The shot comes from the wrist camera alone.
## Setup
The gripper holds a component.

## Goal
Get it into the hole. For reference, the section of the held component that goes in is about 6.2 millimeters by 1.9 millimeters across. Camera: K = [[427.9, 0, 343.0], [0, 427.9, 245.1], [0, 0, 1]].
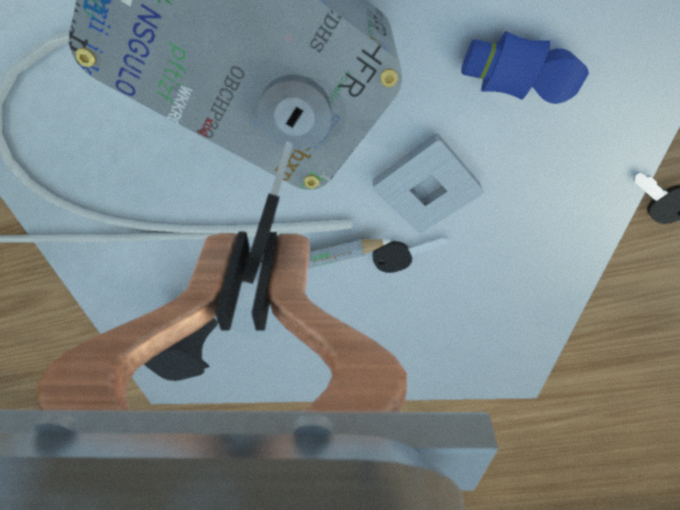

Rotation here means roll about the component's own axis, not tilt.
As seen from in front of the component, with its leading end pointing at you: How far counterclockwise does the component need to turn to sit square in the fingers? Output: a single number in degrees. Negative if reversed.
-18.9

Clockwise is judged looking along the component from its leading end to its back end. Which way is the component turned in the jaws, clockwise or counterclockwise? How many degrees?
Counterclockwise, 18.9°
